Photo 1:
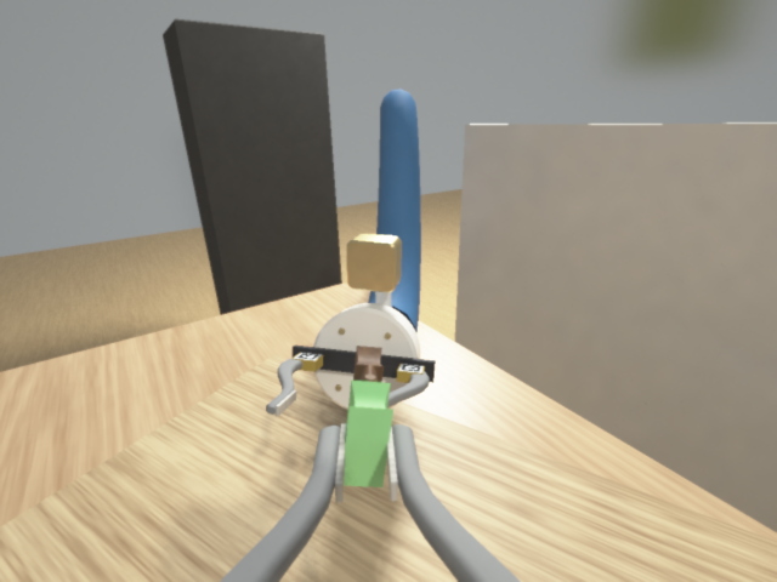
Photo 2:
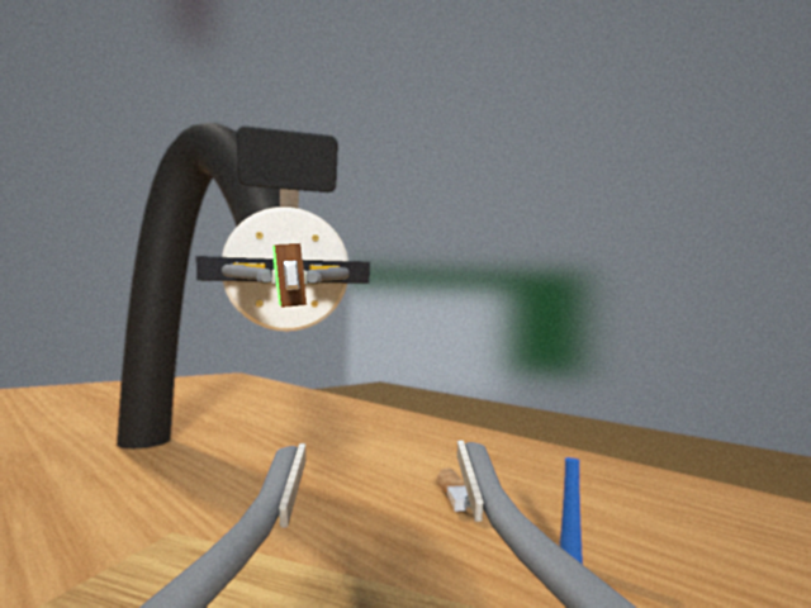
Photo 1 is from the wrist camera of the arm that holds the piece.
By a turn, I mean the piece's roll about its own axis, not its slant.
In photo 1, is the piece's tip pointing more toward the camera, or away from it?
away

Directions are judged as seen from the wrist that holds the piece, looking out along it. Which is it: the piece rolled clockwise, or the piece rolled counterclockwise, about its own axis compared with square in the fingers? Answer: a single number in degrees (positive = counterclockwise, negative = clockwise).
-6.0
